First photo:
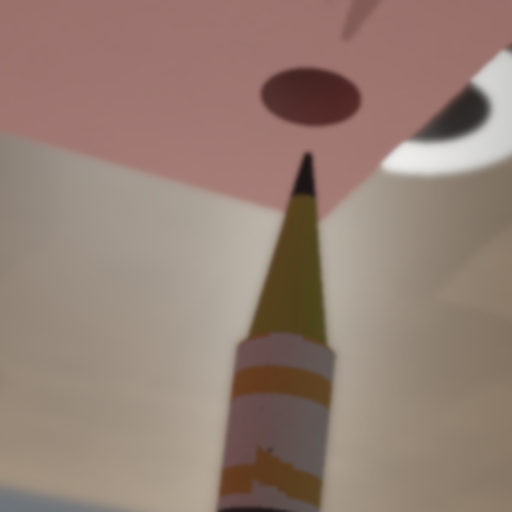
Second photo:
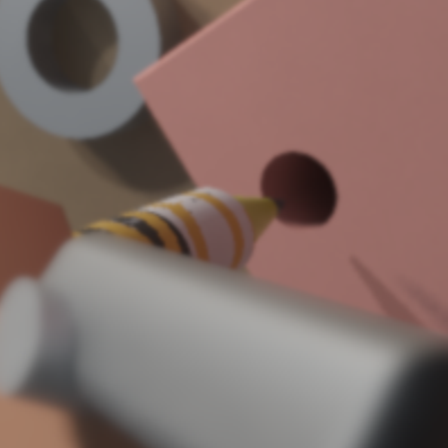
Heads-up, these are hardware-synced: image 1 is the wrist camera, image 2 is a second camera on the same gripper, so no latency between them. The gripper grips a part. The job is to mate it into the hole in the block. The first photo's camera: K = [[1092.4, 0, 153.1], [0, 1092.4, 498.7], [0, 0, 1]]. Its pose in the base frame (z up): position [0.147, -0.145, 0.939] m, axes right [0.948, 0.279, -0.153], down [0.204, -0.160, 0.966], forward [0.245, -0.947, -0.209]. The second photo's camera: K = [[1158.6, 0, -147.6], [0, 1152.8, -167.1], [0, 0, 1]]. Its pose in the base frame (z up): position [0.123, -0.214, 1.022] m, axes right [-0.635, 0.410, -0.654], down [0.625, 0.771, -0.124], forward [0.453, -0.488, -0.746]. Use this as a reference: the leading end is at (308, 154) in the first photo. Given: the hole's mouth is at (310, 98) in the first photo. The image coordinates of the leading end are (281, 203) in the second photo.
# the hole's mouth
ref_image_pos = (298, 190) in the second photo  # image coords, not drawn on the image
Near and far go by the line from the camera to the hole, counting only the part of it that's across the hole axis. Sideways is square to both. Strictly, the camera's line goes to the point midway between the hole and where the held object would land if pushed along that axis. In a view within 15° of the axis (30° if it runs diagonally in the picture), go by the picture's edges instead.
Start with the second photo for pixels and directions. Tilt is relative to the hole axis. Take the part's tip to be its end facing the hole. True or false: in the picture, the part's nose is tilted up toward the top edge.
True
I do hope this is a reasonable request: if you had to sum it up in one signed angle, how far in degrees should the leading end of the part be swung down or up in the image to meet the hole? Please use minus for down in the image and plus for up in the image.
-2°
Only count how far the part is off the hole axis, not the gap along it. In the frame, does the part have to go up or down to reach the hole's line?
It has to go up in the frame.
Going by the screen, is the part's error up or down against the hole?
The error is down on the screen.
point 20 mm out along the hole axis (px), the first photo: (281, 310)
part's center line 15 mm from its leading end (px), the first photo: (290, 315)
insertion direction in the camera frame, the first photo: [0.15, -0.97, 0.21]
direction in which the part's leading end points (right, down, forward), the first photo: [0.13, -0.96, 0.24]
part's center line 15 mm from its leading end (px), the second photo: (227, 225)
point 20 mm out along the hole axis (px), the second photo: (226, 211)
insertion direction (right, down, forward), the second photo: [0.65, 0.12, 0.75]
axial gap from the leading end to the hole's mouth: 6 mm
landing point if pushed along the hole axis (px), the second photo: (300, 197)
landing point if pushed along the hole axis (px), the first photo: (316, 94)
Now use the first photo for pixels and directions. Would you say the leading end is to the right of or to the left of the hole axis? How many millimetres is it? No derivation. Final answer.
0 mm
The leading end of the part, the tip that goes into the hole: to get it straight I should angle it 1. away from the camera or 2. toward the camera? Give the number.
2
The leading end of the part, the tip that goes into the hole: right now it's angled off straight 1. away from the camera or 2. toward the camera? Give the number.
1
